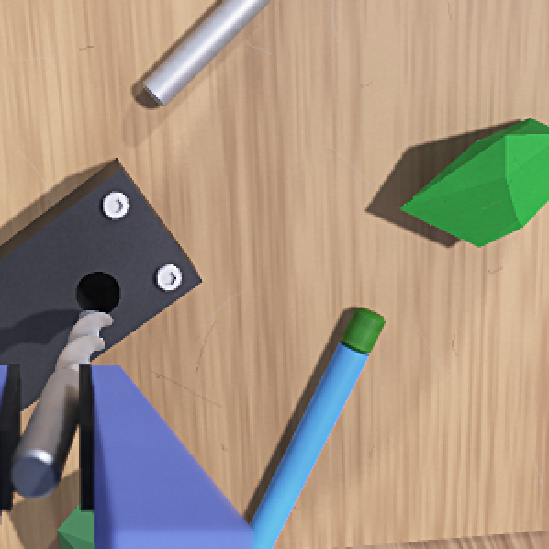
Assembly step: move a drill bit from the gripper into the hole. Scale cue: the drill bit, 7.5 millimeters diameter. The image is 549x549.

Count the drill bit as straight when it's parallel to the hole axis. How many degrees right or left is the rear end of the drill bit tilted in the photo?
7° left.
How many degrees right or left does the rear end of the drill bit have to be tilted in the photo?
7° right.
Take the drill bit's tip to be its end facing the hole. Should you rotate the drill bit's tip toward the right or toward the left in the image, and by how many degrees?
Toward the left, 7°
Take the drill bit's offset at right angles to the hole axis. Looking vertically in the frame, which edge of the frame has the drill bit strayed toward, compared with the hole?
The bottom edge
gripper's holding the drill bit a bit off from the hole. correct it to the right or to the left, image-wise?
to the right
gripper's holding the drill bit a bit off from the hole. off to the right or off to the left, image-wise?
to the left
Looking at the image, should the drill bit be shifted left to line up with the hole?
No
